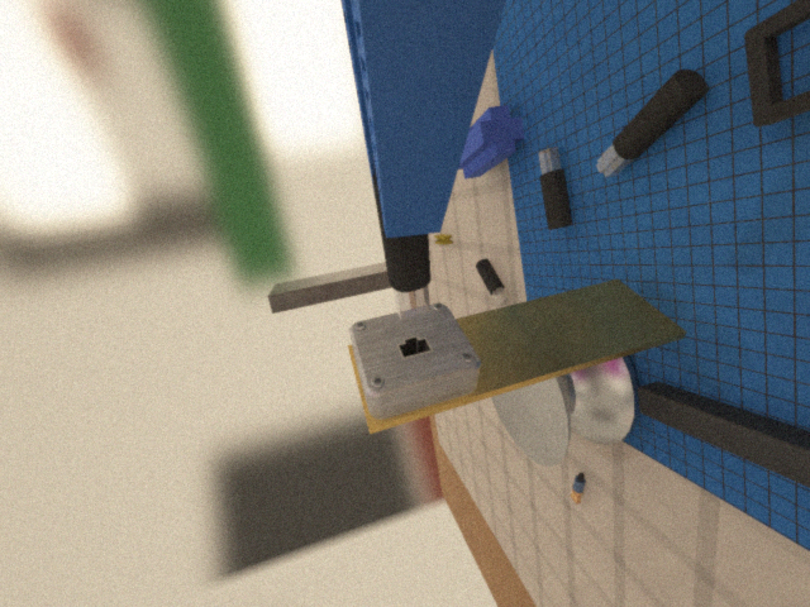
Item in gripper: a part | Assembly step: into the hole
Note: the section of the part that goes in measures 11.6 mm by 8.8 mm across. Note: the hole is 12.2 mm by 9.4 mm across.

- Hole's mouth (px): [414, 347]
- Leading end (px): [413, 310]
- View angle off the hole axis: 41°
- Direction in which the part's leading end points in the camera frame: [0.10, 0.74, 0.66]
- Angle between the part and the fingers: 6°
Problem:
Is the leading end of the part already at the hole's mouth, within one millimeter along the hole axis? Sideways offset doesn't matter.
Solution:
No
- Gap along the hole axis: 24 mm
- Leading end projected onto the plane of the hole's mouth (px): [413, 351]
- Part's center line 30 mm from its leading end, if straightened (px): [411, 242]
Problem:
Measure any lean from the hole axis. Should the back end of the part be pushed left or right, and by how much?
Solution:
Right, 4°
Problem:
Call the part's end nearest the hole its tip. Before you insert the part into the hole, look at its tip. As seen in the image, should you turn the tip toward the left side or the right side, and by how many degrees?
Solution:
The left side, 4 degrees
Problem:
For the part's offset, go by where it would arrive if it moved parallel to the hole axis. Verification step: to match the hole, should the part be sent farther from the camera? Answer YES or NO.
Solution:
YES
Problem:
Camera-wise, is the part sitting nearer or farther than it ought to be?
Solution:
nearer
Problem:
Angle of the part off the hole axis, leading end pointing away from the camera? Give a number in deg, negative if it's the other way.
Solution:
0
